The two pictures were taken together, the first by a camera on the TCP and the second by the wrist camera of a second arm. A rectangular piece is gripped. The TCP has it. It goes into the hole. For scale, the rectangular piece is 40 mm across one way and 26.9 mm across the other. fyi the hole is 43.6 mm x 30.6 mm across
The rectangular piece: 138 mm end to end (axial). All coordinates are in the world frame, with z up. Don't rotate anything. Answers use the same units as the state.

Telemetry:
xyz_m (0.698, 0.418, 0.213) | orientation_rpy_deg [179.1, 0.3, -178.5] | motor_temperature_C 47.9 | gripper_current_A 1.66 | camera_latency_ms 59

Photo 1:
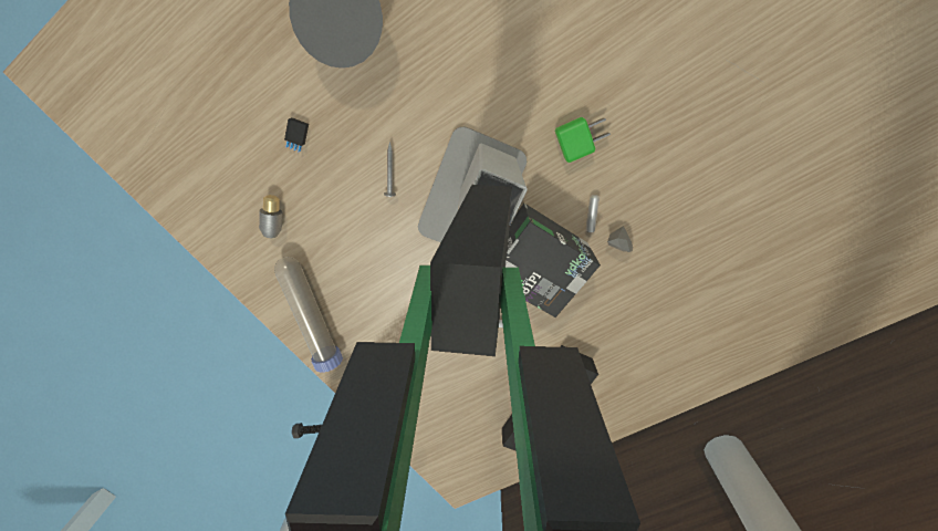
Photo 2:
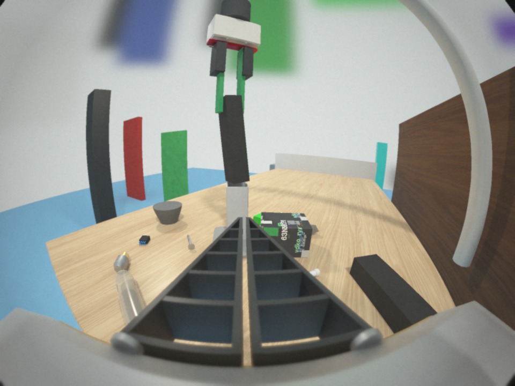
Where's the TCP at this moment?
(0.698, 0.418, 0.213)
